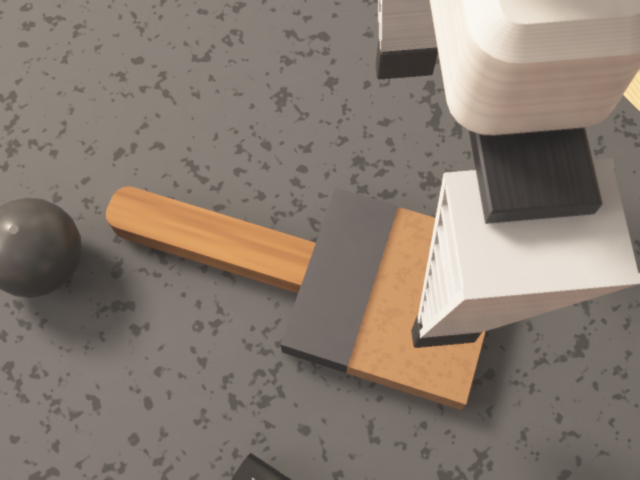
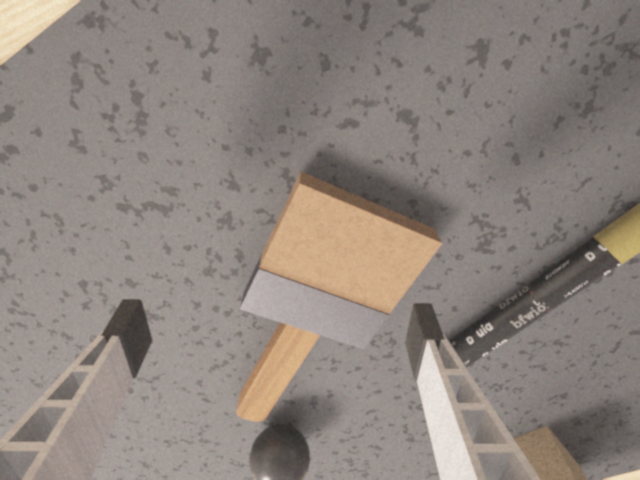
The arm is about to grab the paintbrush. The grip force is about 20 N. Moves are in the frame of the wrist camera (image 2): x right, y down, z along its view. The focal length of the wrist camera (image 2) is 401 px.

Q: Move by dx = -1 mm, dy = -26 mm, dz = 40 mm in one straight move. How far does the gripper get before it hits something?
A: About 39 mm

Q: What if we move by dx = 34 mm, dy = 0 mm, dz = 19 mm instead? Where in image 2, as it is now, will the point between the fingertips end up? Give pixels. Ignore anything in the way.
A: (366, 312)

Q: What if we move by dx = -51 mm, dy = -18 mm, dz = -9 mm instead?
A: (125, 273)
